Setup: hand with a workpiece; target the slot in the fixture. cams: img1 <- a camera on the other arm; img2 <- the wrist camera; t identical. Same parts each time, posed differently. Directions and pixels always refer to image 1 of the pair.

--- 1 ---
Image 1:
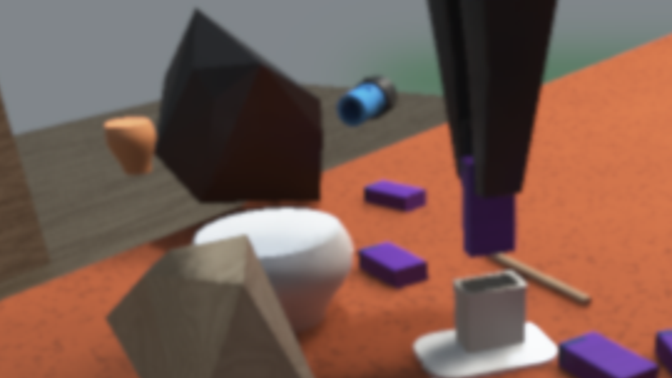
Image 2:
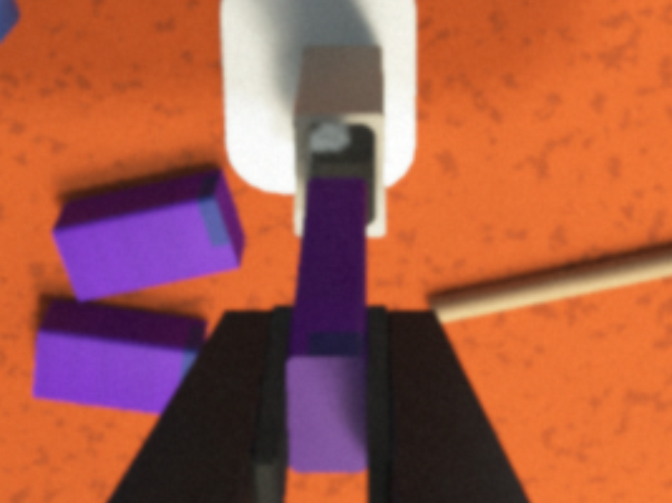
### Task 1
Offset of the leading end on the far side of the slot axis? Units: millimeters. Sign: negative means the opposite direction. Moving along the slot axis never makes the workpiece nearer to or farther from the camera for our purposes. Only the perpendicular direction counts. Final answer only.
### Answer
0
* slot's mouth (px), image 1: (489, 282)
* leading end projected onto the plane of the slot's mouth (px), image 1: (489, 282)

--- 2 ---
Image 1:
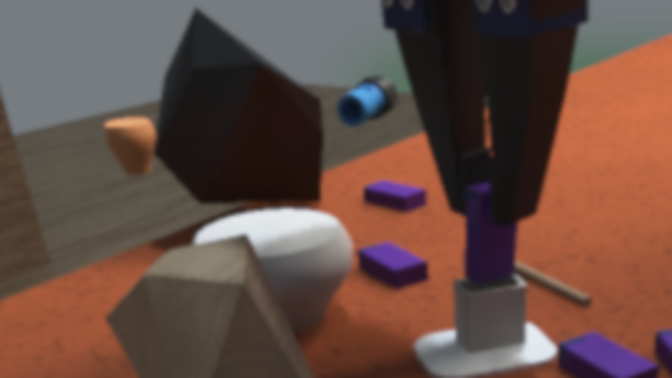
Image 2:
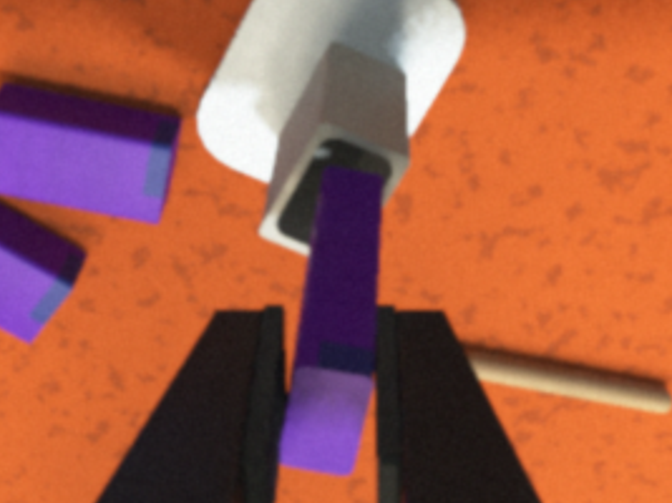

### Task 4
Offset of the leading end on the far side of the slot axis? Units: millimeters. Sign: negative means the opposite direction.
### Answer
2
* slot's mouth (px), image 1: (489, 282)
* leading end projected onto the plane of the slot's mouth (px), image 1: (489, 279)

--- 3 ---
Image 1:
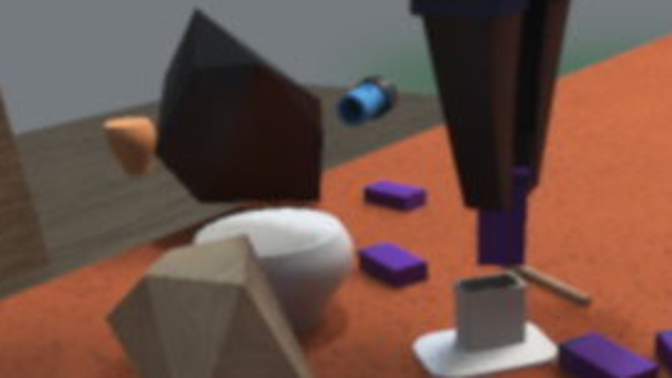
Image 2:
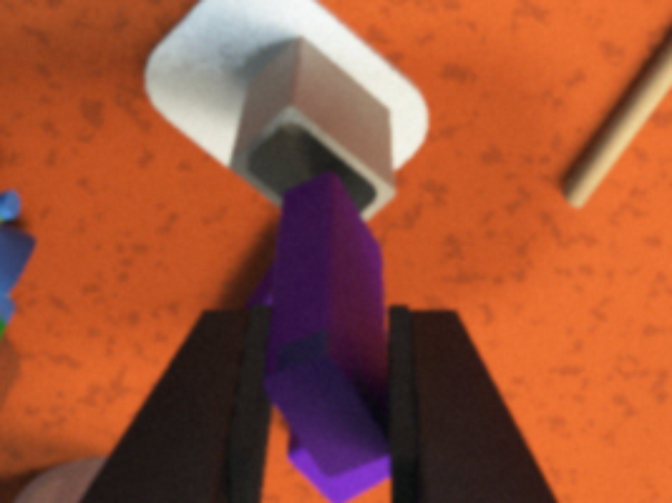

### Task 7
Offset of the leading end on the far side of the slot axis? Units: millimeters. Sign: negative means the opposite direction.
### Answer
2
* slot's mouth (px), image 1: (489, 282)
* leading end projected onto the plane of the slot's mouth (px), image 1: (500, 280)

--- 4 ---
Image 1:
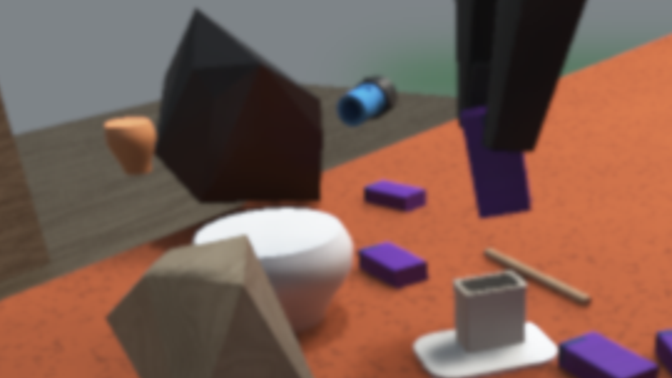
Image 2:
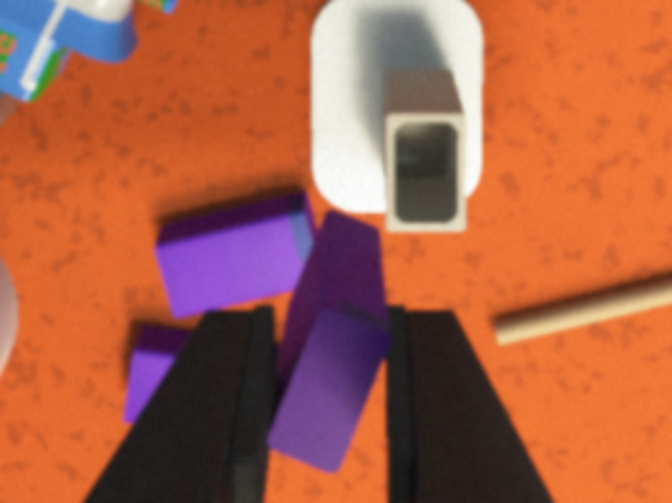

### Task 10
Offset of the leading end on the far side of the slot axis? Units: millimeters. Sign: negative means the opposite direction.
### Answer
-14
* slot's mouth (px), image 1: (489, 282)
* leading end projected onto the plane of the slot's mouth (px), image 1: (505, 299)

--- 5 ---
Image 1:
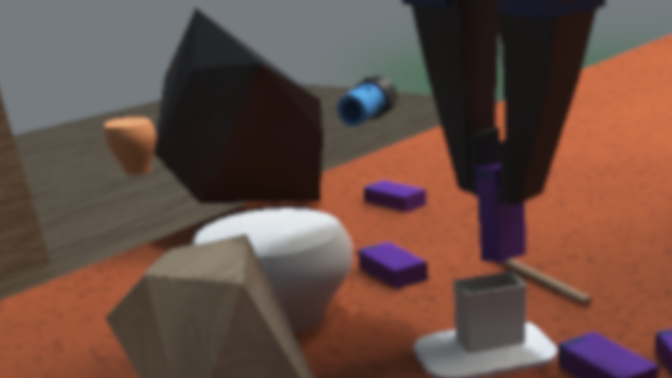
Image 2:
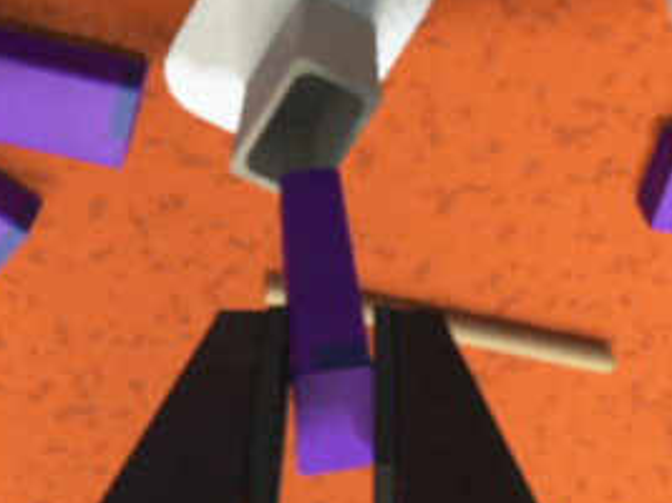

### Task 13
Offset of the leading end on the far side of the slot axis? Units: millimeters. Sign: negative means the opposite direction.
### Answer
7
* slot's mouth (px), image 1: (489, 282)
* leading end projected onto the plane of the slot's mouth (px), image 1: (503, 274)
